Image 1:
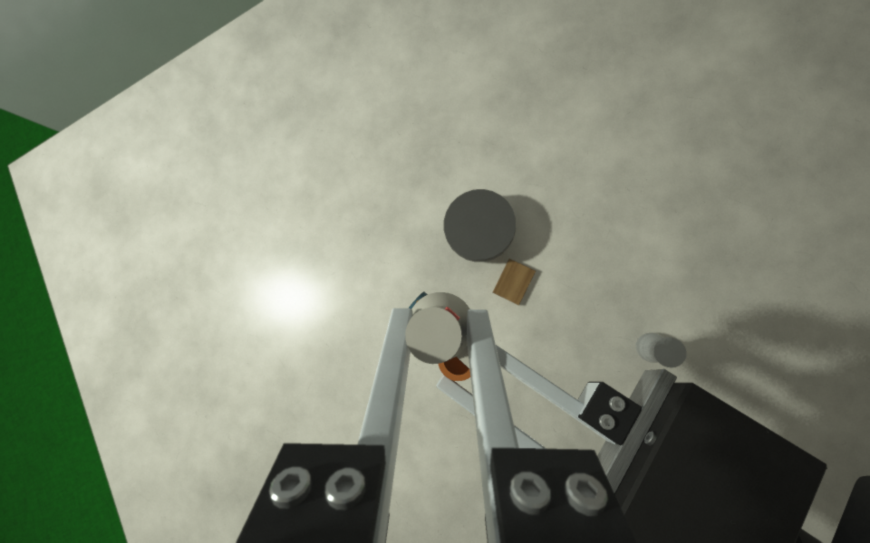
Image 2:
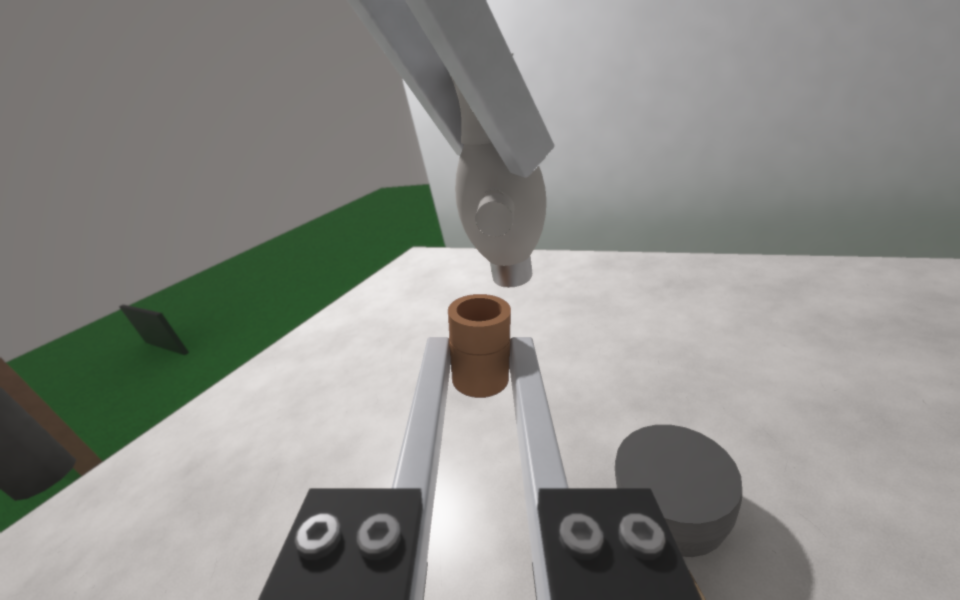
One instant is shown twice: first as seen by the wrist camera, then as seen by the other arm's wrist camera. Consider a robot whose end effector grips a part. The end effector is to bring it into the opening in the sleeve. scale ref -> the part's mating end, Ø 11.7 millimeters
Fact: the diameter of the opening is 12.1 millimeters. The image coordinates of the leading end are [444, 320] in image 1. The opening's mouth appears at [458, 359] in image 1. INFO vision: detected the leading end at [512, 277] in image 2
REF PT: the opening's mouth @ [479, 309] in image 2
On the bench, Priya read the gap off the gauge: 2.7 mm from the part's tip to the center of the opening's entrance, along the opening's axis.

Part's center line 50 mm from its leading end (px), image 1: [434, 333]
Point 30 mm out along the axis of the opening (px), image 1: [459, 359]
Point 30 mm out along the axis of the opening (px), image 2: [477, 195]
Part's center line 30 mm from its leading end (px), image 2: [497, 174]
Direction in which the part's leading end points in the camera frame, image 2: [0.17, 0.82, 0.54]
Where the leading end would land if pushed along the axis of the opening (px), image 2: [512, 285]
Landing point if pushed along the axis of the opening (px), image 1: [445, 321]

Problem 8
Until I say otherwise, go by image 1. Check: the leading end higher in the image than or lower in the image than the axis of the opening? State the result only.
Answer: Higher

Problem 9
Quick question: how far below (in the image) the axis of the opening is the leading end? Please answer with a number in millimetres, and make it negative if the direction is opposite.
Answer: -15.5

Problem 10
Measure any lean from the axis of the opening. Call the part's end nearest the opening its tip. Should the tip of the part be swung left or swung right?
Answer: It should be swung left.

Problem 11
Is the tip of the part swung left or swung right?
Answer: It's swung right.

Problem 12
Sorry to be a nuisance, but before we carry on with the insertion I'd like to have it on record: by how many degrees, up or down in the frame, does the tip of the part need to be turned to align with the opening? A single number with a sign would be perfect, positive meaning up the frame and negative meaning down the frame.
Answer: -10°

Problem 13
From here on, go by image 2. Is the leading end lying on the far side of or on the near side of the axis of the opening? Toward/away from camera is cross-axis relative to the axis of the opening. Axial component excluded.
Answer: Far side

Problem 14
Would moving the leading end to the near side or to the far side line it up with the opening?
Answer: Near side

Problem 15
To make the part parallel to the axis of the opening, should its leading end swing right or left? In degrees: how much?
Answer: Left, 9 degrees
